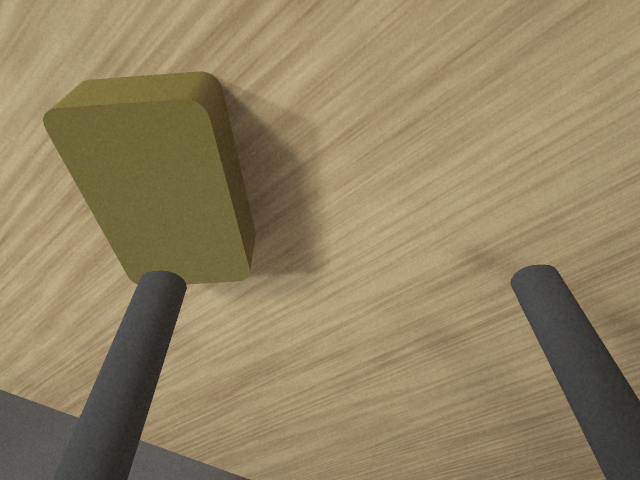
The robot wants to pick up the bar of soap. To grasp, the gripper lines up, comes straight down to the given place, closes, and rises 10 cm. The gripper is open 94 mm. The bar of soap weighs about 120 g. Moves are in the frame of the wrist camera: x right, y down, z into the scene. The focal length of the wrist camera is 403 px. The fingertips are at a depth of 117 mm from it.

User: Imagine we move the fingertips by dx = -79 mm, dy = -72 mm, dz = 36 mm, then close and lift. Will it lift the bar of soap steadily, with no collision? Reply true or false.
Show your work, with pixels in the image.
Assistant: Open fingertips: (9, 83) and (258, 79)
Their height above the table: 10 mm
Way in: clear.
The fingers overlap it by 18 mm from their tips.
They only catch its edge, so the first finger pushes it aside.
Answer: false

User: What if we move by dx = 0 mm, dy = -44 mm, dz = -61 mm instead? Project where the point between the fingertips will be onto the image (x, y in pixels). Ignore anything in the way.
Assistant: (380, 10)

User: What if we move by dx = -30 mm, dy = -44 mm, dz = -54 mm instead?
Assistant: (184, 31)

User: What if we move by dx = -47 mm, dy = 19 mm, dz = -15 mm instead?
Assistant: (166, 361)

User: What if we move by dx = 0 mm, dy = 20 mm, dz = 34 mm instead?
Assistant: (342, 323)
